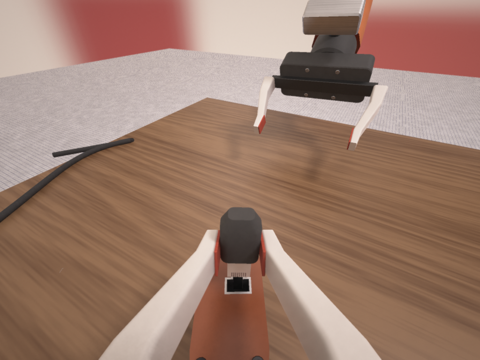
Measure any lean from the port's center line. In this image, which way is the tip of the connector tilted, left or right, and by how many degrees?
Left, 2 degrees
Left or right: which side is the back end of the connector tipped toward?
Right
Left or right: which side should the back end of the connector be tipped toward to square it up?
Left
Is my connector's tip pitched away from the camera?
No.
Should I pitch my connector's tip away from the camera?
Yes.
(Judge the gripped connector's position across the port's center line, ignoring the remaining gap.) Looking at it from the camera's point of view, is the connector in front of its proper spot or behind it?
behind
